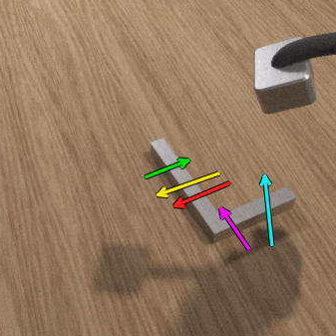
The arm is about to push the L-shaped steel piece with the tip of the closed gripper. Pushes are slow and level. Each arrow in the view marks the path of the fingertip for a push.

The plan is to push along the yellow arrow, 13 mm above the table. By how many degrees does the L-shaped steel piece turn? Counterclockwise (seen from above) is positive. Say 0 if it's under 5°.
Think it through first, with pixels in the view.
The push goes from (218, 173) to (158, 194).
In the view, it goes mostly left.
The center of mass is at (212, 196).
The push's line passes above the center of mass.
Pushing left, above the center of mass, turns it counterclockwise.
Answer: 25
